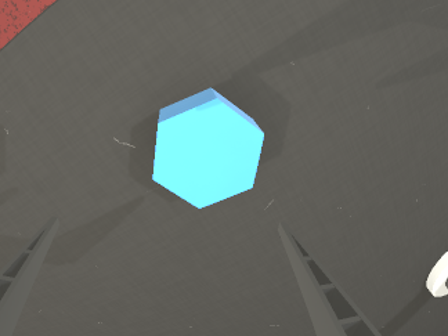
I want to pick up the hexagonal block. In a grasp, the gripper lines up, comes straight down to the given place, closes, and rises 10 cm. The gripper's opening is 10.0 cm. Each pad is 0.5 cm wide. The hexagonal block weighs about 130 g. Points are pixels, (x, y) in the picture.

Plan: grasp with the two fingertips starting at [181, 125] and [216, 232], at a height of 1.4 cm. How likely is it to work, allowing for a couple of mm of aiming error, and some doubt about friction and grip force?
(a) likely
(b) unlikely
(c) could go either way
b
